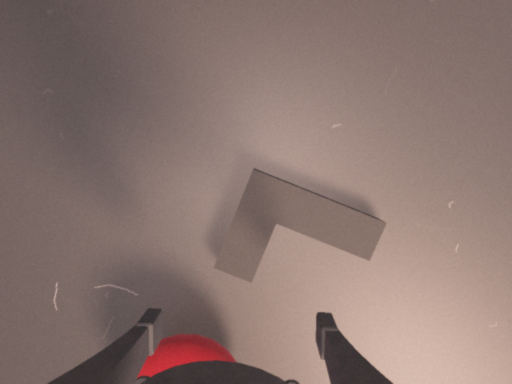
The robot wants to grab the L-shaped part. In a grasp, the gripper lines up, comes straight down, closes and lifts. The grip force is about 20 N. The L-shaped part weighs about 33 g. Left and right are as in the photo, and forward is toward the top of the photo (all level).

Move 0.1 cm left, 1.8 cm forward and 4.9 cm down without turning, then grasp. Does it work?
Yes.

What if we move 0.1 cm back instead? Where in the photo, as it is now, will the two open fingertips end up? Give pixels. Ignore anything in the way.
(162, 324) and (315, 328)

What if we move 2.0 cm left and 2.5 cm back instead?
(120, 374) and (269, 378)

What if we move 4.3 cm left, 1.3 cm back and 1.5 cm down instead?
(85, 332) and (222, 335)
